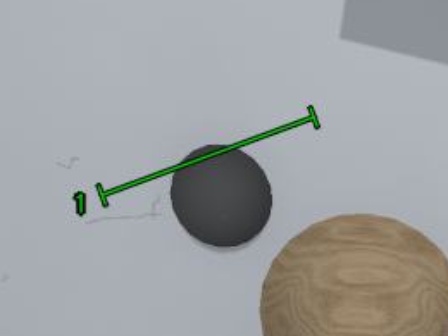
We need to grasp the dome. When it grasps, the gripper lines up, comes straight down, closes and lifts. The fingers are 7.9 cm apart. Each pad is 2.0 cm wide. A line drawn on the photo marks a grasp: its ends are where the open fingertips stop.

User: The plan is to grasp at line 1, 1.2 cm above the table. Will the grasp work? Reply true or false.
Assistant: false
